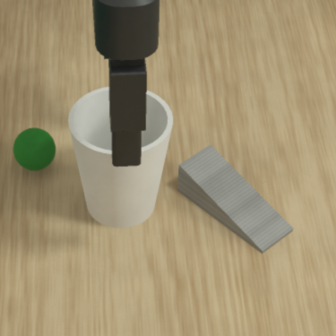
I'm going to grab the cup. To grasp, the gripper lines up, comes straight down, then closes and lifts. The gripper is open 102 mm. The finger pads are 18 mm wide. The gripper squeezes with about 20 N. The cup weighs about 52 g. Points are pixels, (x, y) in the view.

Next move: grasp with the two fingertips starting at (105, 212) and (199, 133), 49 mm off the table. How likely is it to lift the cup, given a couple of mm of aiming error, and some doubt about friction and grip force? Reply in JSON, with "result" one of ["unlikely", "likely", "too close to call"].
{"result": "too close to call"}
